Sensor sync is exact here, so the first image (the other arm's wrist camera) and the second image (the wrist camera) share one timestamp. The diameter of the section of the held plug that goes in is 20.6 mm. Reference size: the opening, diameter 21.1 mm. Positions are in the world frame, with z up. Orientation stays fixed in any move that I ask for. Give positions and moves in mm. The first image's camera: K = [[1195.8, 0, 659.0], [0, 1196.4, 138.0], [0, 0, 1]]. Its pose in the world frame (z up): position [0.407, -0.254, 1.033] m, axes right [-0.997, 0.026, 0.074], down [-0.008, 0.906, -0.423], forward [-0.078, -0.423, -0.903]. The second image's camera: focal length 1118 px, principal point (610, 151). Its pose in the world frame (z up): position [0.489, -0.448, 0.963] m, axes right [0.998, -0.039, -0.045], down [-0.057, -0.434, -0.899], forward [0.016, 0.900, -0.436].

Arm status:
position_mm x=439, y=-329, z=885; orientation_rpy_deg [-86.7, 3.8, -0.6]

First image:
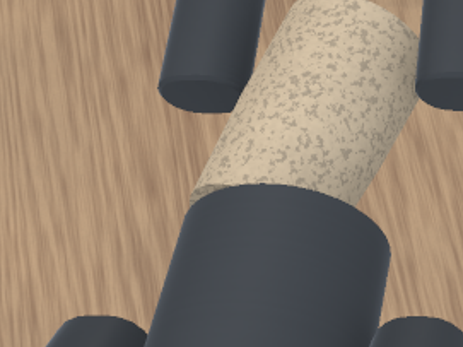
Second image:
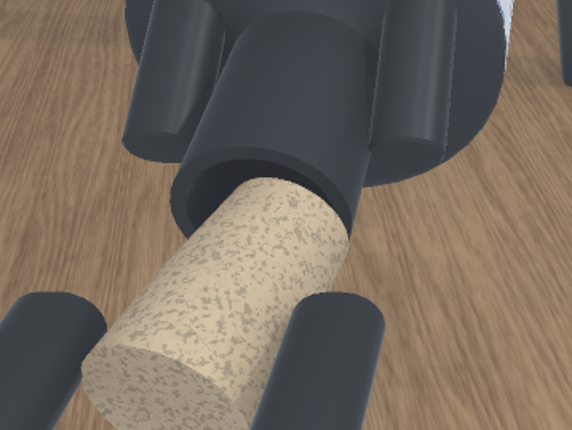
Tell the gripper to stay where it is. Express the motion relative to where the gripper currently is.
x=0, y=0, z=0
